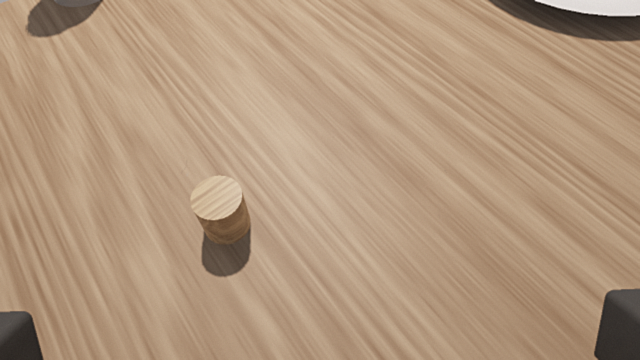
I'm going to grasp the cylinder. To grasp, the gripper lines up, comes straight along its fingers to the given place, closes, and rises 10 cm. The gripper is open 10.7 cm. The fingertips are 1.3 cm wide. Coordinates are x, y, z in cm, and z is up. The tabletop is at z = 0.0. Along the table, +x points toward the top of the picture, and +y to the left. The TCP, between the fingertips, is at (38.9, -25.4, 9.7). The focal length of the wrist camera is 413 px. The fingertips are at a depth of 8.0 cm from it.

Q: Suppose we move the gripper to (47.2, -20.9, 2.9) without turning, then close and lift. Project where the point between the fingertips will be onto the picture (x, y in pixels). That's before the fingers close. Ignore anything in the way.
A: (219, 176)

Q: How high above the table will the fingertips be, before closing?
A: 2.9 cm

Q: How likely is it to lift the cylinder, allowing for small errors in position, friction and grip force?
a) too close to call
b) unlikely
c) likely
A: a
